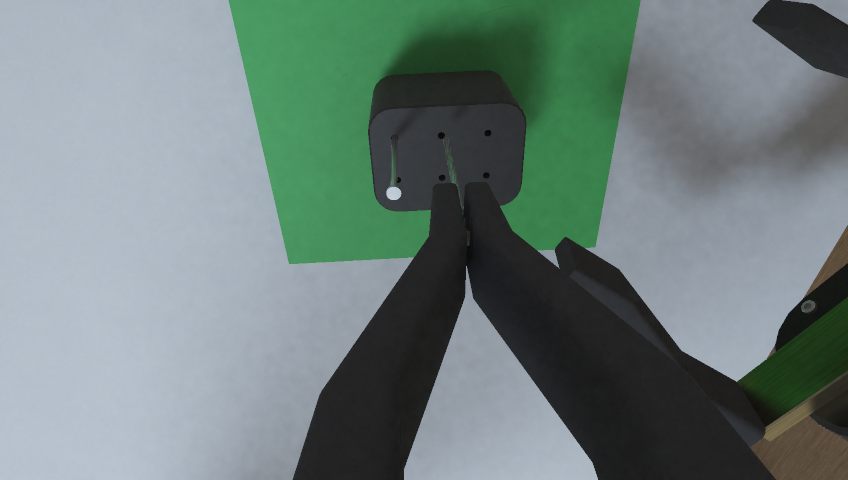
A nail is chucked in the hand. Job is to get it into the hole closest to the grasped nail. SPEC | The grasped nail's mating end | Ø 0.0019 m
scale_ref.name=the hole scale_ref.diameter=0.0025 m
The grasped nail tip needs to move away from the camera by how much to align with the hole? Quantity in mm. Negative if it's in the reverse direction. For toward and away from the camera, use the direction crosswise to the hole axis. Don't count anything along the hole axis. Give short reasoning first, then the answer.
Tip at [445, 136], hole at [441, 135]
Gap along the axis ≈ 6.8 mm
Pushed straight in, it lands at [443, 129]
Its miss has a component of 6.0 px toward the camera
Scale that way ≈ 2.78 px/mm
Offset = 6.0 / 2.78 = 2.2 mm
Answer: 2.2
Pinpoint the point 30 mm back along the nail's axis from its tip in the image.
[453, 177]
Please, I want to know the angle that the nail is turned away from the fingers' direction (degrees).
0 degrees
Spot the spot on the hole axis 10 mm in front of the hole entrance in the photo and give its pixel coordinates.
[443, 147]
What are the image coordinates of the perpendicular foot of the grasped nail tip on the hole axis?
[442, 143]
